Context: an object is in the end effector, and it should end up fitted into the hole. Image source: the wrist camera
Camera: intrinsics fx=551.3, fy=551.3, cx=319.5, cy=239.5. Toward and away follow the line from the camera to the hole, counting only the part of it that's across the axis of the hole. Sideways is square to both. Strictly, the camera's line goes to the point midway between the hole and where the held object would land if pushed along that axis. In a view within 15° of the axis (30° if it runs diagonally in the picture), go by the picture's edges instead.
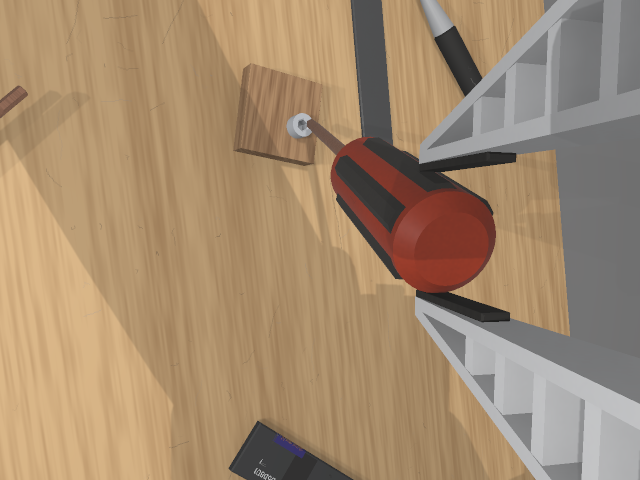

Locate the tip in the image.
(311, 123)
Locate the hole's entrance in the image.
(303, 124)
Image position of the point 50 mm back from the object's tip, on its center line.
(337, 147)
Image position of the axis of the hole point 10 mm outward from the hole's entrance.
(314, 120)
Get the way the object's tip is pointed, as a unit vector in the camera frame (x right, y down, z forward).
[-0.19, -0.35, 0.92]
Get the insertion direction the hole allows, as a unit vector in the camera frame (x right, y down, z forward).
[-0.49, -0.01, 0.87]
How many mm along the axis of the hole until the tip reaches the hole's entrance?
7.8 mm
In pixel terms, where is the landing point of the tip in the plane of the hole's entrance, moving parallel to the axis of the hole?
(302, 127)
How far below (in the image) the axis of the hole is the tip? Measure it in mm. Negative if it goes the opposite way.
+0.7
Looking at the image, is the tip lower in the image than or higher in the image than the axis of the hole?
lower
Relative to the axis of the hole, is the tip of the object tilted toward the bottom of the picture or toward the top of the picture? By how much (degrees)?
up, 12°
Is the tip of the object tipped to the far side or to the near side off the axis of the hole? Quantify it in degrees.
far side, 24°
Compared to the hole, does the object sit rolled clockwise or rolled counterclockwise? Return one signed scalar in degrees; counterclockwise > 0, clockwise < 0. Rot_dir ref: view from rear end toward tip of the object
+10
